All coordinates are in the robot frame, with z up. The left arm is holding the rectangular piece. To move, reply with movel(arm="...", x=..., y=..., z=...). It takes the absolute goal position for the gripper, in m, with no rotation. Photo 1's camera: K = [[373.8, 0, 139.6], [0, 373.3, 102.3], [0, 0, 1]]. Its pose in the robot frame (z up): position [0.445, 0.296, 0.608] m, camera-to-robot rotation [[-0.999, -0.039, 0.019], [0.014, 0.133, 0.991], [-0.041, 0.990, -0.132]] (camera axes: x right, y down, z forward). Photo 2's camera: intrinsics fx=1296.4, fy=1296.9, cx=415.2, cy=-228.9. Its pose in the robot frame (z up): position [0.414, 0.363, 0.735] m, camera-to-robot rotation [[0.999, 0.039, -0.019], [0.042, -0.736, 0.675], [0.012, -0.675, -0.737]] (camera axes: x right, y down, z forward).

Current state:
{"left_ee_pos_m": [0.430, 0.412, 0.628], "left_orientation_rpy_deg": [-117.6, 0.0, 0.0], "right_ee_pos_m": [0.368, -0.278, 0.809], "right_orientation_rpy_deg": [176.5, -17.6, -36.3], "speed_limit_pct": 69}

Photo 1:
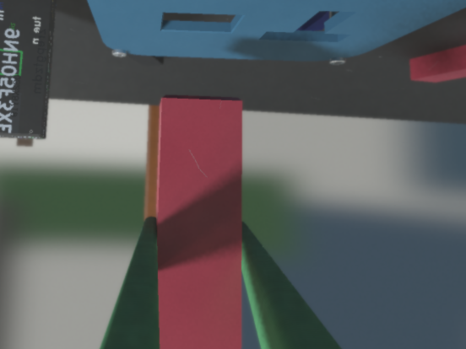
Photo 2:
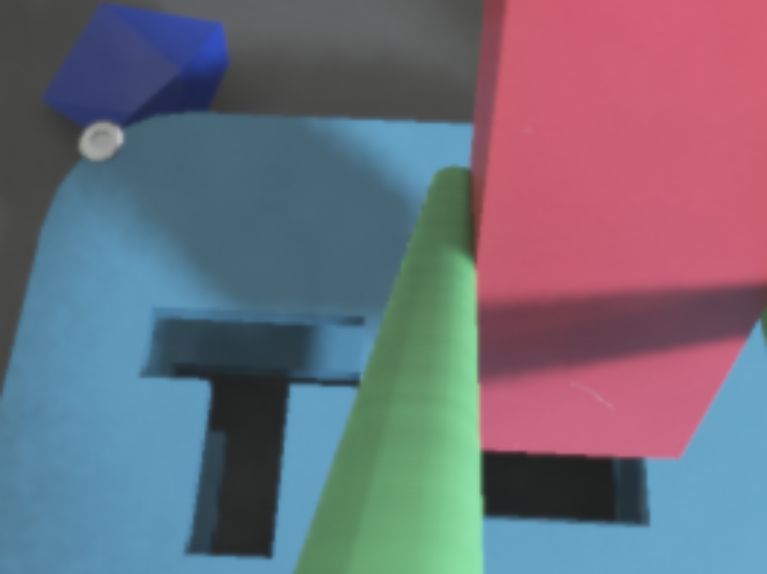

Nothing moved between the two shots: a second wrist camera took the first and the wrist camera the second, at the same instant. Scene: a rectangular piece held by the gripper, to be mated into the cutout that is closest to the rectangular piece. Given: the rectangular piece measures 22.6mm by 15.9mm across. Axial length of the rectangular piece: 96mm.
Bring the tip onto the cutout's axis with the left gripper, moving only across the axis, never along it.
movel(arm="left", x=0.430, y=0.412, z=0.628)

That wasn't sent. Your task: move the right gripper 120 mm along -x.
movel(arm="right", x=0.248, y=-0.278, z=0.809)
